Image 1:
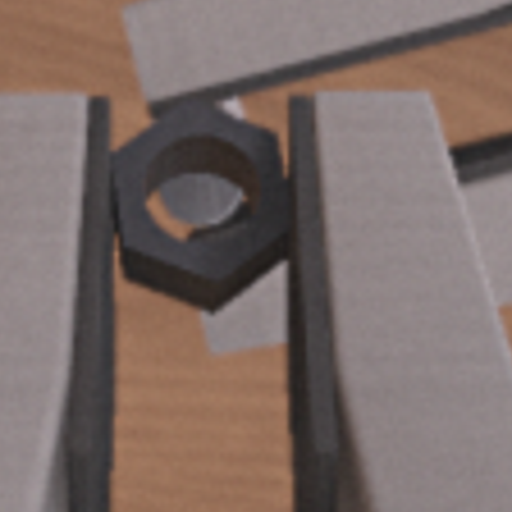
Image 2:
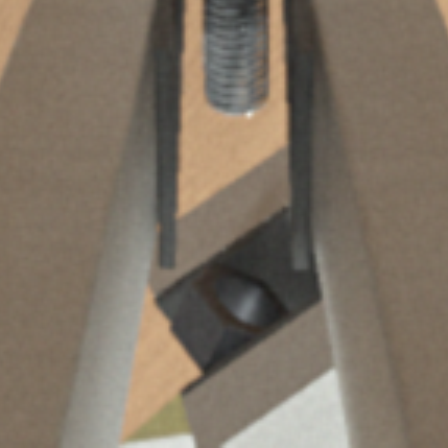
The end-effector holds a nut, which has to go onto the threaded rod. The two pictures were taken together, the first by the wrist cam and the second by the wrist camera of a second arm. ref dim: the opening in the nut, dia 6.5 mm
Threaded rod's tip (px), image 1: (198,182)
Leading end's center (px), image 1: (198,225)
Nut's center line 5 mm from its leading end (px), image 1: (202,188)
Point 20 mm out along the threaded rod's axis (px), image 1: (198,208)
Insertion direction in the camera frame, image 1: [0.00, 0.13, 0.99]
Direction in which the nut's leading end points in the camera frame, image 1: [-0.05, 0.59, 0.80]
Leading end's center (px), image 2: (246,301)
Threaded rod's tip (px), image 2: (236,96)
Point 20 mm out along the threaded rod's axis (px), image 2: (238,282)
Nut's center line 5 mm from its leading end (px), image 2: (222,347)
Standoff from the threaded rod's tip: 22.3 mm
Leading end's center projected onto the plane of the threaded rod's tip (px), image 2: (244,94)
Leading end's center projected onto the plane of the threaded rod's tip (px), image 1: (198,194)
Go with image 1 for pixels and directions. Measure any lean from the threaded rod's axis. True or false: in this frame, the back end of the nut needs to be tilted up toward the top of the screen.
False
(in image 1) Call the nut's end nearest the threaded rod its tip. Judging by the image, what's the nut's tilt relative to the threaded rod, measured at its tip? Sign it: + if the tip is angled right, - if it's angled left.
-3°
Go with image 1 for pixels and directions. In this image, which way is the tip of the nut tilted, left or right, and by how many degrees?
Left, 3 degrees
